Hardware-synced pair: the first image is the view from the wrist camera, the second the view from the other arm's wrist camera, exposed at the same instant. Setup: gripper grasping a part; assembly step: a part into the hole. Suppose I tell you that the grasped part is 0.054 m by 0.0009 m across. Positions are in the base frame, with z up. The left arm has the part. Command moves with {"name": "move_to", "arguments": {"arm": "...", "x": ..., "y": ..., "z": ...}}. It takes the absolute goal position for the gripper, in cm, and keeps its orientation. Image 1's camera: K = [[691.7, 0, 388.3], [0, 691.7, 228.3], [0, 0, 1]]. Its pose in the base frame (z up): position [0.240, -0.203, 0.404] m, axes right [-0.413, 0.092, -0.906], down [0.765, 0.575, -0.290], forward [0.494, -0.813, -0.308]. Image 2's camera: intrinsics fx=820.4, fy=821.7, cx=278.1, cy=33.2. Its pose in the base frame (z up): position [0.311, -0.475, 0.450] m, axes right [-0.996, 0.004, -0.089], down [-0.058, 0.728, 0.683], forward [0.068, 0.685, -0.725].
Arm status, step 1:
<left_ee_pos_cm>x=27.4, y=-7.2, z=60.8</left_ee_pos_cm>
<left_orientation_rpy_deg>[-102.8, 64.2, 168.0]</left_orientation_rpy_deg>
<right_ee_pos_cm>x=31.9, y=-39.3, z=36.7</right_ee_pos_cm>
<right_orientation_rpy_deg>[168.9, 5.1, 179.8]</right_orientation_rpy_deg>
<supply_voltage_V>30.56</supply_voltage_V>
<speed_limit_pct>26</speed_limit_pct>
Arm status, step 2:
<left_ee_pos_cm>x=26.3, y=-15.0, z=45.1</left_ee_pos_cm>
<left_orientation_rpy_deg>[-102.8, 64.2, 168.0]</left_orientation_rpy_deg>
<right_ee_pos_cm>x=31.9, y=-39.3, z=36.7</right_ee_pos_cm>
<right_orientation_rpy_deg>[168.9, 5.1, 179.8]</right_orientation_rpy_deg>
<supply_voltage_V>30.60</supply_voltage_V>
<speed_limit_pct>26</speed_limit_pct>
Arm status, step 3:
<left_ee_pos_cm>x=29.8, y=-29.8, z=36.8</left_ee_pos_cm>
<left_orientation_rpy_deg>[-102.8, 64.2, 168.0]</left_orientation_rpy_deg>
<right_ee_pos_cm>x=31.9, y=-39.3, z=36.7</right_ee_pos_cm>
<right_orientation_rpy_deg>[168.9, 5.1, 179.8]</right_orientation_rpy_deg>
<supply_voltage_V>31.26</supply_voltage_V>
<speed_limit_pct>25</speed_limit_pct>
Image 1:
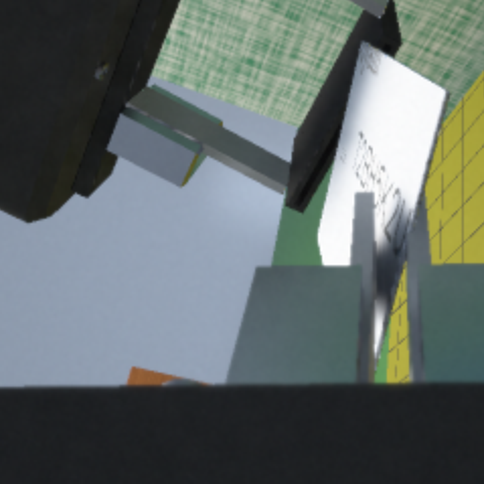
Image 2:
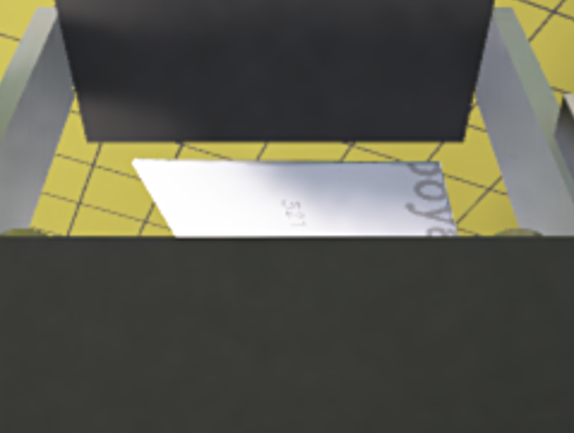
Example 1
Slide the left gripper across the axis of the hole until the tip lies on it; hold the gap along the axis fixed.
{"name": "move_to", "arguments": {"arm": "left", "x": 29.8, "y": -29.8, "z": 36.8}}
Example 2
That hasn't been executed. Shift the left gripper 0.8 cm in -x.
{"name": "move_to", "arguments": {"arm": "left", "x": 29.0, "y": -29.8, "z": 36.8}}
